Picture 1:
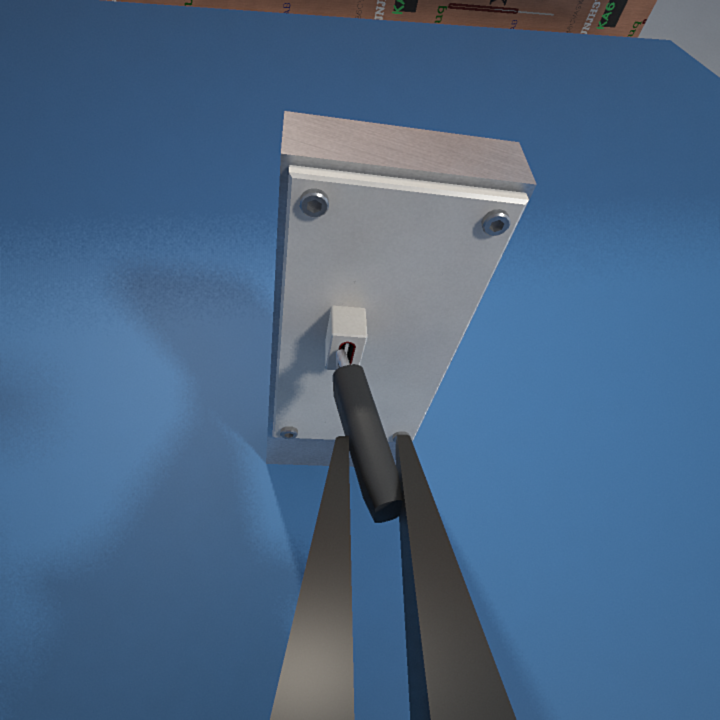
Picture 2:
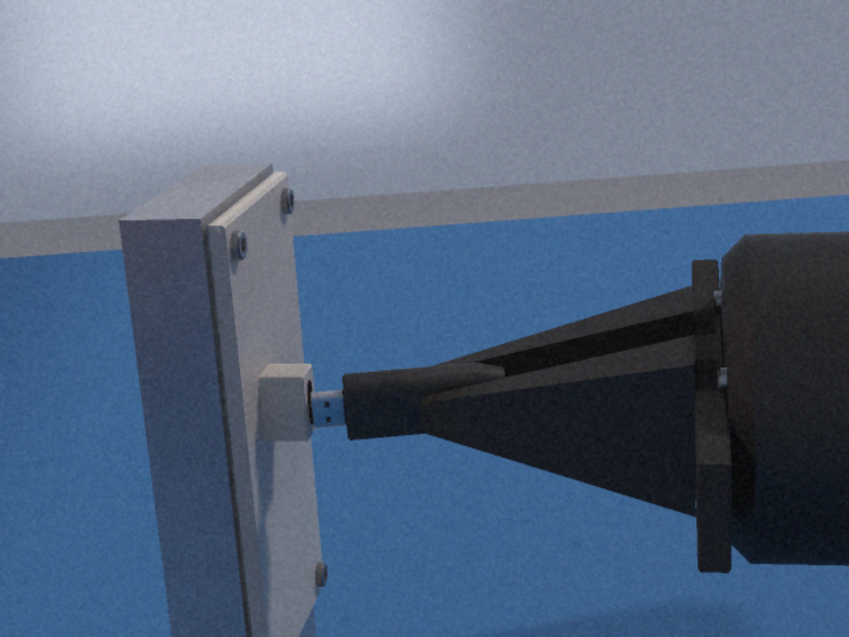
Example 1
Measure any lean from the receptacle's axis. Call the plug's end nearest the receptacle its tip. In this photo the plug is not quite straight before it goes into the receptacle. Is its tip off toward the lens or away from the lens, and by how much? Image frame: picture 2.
Toward the lens, 12°
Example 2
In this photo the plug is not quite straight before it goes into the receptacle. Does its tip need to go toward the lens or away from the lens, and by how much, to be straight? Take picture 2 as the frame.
Away from the lens, 12°
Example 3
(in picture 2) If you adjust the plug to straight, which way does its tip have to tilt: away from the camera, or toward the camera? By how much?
Away from the camera, 12 degrees
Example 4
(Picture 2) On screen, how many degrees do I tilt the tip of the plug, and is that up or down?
5°, up
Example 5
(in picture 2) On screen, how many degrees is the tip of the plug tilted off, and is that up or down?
5°, down
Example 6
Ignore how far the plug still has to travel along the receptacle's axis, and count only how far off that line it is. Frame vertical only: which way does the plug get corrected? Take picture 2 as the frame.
Toward the top
